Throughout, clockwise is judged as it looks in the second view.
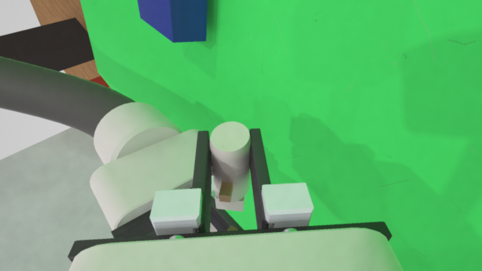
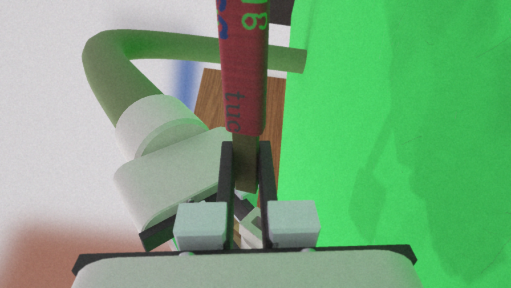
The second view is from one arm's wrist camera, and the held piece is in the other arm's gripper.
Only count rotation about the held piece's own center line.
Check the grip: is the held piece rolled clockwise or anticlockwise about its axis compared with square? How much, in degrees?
11.7 degrees anticlockwise
